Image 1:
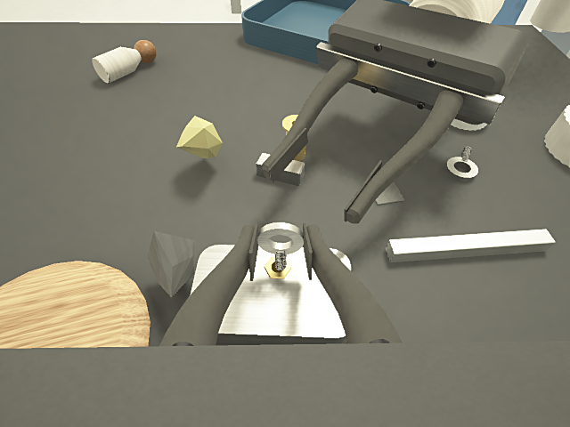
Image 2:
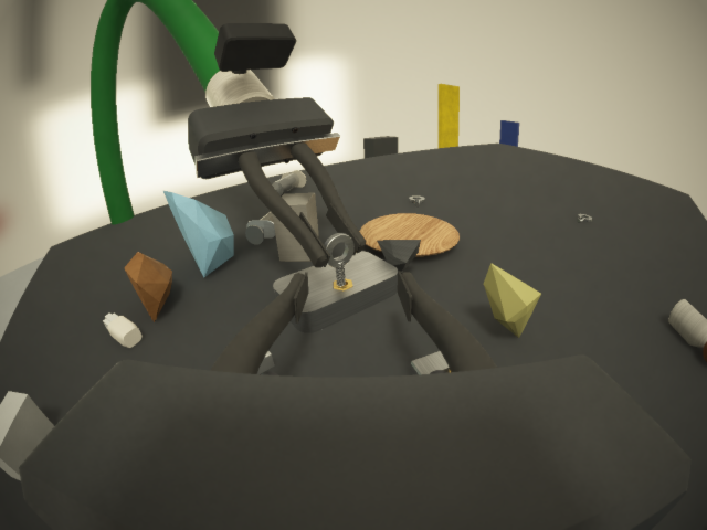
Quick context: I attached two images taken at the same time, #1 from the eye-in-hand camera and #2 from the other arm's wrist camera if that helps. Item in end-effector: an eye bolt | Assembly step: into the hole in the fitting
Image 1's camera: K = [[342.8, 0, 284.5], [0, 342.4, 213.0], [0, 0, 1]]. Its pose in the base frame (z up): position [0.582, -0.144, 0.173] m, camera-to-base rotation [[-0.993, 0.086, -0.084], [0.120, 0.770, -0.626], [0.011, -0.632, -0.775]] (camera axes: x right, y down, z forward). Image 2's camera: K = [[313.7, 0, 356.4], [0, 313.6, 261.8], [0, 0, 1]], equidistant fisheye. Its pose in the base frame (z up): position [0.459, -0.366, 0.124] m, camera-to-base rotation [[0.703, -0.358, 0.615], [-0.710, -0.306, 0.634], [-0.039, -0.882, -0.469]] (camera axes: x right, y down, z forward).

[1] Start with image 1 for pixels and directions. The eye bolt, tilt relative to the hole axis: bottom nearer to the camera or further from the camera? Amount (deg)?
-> 0 degrees
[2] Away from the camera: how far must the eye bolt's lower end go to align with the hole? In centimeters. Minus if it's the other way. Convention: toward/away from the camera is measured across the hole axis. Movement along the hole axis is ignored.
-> 0.0
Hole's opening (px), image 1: (277, 266)
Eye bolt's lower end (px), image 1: (280, 265)
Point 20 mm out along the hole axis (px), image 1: (277, 245)
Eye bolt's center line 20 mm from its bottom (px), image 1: (280, 244)
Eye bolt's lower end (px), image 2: (341, 284)
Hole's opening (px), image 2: (342, 283)
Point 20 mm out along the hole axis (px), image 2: (340, 255)
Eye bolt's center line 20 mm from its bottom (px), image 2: (339, 256)
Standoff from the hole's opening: 0.0 cm
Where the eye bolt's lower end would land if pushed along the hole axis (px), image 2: (341, 284)
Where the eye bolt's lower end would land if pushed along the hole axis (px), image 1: (280, 266)
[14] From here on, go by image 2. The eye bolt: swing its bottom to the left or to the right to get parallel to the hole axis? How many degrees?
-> 0 degrees
